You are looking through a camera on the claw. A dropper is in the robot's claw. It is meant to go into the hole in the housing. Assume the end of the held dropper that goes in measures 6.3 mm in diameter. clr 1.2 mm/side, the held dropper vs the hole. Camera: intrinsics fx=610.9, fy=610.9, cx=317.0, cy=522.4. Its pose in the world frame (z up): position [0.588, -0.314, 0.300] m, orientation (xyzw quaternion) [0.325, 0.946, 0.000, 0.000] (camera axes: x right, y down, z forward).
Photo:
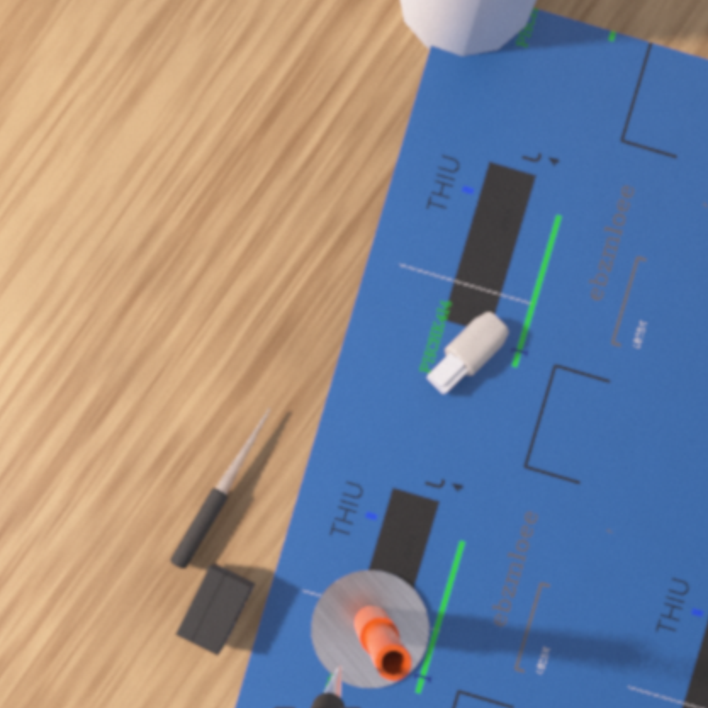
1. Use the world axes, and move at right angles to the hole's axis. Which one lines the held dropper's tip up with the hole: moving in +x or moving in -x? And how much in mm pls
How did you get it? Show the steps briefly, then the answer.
Move right ≈ 18.9 mm, along [-0.79, 0.61, 0.00]
Move down in the image ≈ -0.8 mm, along [0.61, 0.79, 0.00]
x: 18.9 × -0.79 + -0.8 × 0.61 = -15.4 mm
Final answer: -x, 15.4 mm

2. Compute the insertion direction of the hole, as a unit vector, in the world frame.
[0.00, 0.00, -1.00]

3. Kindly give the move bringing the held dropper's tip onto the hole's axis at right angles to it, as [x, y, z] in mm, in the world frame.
[-15.3, 11.0, 0.0]

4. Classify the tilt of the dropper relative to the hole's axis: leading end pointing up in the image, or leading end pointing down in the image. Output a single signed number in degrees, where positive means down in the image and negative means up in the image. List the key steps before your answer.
Leading end at [339, 667]
30 mm back along its center line: [333, 691]
If it were straight, that would be at [343, 691]
The difference has a component of 0.1 px down in the image
At about 3.4 px/mm, that's 0.1 / 3.4 = 0.0 mm
Its back end leans asin(0.0 / 30) = 0° that way
Final answer: 0

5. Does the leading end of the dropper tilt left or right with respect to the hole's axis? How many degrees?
Right, 6 degrees

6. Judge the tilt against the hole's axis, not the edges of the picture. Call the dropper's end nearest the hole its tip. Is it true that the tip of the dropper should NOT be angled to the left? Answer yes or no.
no

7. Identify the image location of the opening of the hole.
[393, 662]

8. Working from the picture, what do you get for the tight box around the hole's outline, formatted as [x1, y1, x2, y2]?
[381, 650, 406, 675]

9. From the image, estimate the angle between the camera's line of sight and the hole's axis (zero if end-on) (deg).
15 degrees

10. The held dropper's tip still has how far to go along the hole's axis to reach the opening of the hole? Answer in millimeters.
Hard to tell when looking along the axis: roughly 0 to 16 mm. A side view would help.

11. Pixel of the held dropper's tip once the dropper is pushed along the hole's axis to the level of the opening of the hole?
[339, 664]

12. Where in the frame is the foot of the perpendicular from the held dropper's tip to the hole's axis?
[394, 664]
